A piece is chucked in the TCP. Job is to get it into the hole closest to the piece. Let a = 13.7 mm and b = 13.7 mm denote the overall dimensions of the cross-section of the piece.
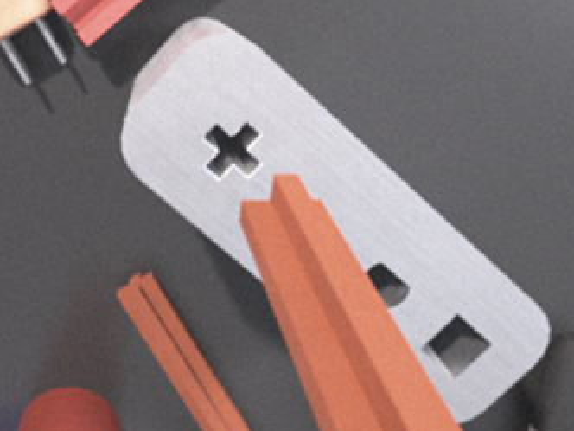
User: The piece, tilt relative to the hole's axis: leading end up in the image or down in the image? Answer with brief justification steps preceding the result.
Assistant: Leading end at (279, 210)
30 mm back along its center line: (340, 331)
If it were straight, that would be at (319, 284)
The difference has a component of 51.1 px down in the image
At about 7.12 px/mm, that's 51.1 / 7.12 = 7.2 mm
Its tail end leans asin(7.2 / 30) = 14° that way, so its leading end points up in the image
=> Up
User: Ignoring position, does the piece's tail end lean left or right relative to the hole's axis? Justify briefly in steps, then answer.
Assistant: Leading end at (279, 210)
30 mm back along its center line: (340, 331)
If it were straight, that would be at (319, 284)
The difference has a component of 25.7 px right
At about 7.71 px/mm, that's 25.7 / 7.71 = 3.3 mm
Its tail end leans asin(3.3 / 30) = 6° that way, so its leading end points left
=> Right
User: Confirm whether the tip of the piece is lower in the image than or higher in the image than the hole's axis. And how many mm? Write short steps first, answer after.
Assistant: Leading end at (279, 210), hole at (232, 150)
Gap along the axis ≈ 45.7 mm
Pushed straight in, it lands at (246, 147)
Its miss has a component of 3.0 px up in the image
Scale that way ≈ 4.2 px/mm
Offset = 3.0 / 4.2 = 0.7 mm
=> 0.7 mm higher
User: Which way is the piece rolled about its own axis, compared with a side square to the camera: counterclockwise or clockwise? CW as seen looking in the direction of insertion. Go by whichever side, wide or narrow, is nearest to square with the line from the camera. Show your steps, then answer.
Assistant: Across its leading end, its midline runs from (240, 210) to (318, 209)
Square to the camera, that would run from (243, 227) to (316, 192)
So it's rolled about 30° clockwise
=> Clockwise
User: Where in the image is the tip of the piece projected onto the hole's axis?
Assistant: (260, 214)
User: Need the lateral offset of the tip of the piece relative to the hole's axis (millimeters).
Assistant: 3.3
